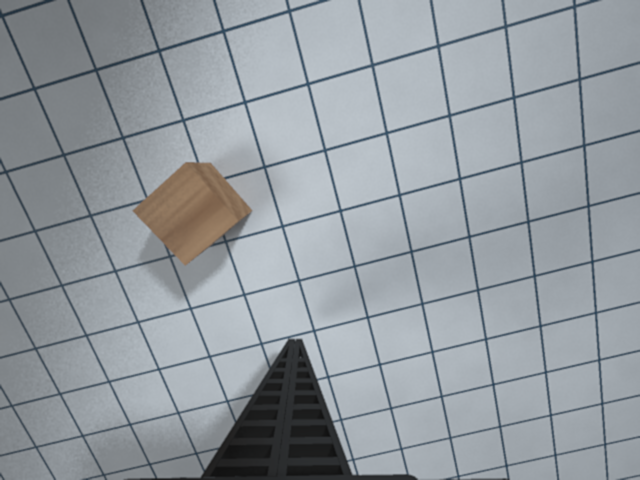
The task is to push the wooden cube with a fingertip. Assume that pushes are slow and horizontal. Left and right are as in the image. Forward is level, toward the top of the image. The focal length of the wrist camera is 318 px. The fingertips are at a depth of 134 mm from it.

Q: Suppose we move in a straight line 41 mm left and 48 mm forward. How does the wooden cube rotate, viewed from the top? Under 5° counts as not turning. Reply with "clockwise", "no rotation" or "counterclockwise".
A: clockwise

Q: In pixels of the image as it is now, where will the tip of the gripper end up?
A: (187, 233)

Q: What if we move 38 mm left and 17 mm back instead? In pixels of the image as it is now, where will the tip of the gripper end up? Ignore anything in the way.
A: (209, 379)

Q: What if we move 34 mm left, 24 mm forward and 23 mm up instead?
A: (186, 318)

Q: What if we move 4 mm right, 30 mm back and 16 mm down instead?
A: (307, 379)
